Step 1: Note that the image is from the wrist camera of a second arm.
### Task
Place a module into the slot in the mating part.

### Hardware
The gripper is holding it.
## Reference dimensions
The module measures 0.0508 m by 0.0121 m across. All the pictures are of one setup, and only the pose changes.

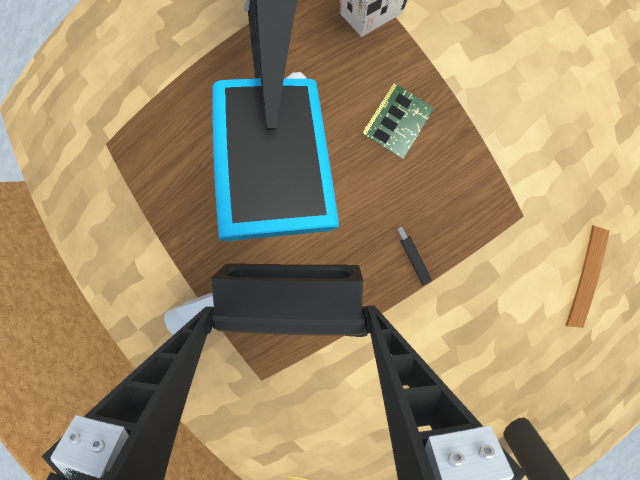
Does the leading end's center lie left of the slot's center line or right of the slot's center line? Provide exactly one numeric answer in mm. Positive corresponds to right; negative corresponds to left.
-3
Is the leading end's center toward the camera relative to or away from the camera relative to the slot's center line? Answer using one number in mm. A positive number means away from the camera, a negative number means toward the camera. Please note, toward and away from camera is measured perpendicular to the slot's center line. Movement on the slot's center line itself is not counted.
1
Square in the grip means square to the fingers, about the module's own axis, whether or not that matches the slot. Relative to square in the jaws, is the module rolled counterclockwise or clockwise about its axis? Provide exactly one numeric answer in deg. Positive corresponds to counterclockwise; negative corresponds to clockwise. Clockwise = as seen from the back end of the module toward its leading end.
2.5
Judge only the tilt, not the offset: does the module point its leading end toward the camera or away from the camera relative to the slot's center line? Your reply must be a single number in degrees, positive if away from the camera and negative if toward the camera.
-20.4
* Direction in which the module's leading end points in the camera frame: [0.14, 0.98, -0.14]

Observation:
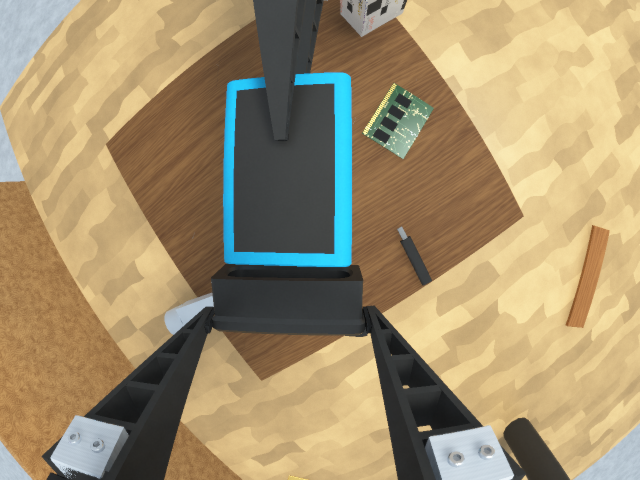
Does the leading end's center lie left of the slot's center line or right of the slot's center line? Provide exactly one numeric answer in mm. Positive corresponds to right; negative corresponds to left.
-1
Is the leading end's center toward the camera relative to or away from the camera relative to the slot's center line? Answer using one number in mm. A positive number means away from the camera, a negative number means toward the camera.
-9
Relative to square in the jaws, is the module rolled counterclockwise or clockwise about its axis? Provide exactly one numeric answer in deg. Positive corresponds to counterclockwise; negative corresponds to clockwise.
0.0
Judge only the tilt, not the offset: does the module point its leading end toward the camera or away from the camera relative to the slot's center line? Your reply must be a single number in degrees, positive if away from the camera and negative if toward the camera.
-6.6
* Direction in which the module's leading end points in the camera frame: [0.00, 1.00, 0.09]

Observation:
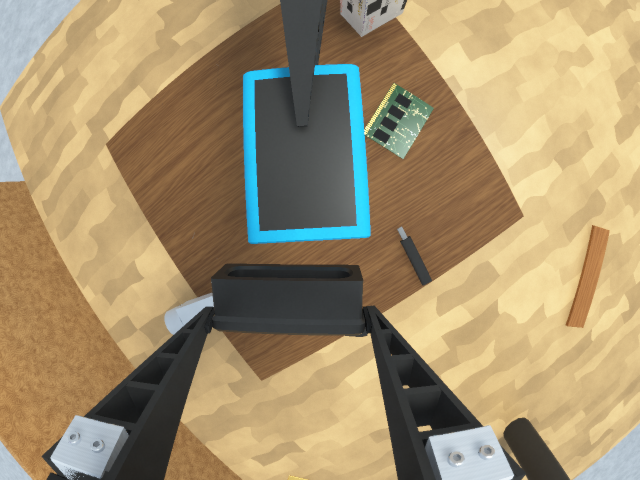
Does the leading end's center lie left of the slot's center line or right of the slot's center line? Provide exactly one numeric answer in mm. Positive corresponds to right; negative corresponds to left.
9
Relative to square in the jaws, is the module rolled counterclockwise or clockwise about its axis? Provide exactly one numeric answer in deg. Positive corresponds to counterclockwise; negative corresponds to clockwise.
0.5
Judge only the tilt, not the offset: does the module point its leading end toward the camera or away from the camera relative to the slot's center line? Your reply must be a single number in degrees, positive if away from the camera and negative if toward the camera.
-8.0
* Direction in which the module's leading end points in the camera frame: [0.05, 1.00, 0.07]

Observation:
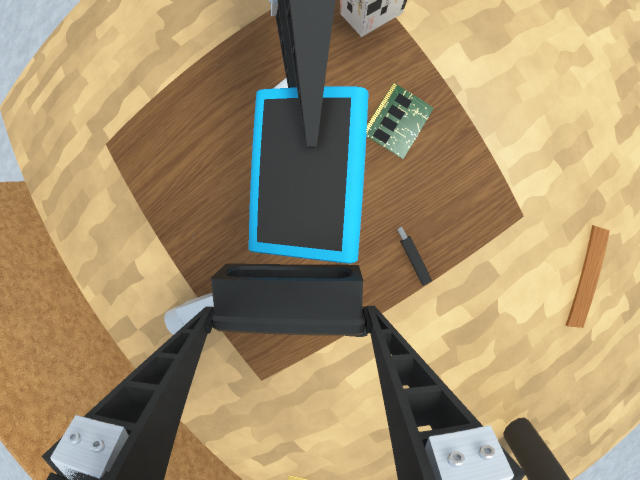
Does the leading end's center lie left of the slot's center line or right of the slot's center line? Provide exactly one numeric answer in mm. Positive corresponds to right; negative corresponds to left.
6
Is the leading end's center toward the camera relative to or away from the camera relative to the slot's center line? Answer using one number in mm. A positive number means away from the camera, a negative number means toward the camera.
10
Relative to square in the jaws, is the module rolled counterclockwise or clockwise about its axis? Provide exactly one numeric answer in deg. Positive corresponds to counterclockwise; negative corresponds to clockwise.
-25.5
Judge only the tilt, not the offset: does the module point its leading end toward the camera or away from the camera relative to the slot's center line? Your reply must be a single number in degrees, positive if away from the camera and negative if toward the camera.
-1.5
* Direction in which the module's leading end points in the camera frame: [-0.06, 0.98, 0.17]
